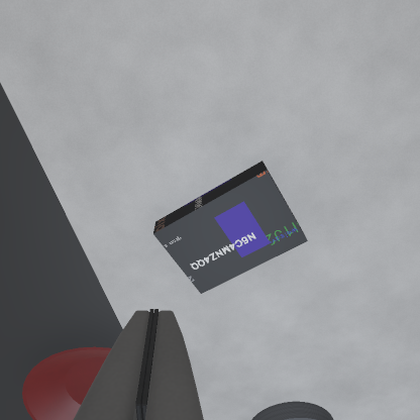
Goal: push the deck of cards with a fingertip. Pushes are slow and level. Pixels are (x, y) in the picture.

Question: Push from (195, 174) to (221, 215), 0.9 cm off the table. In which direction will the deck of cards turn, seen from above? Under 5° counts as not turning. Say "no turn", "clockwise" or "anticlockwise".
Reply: no turn
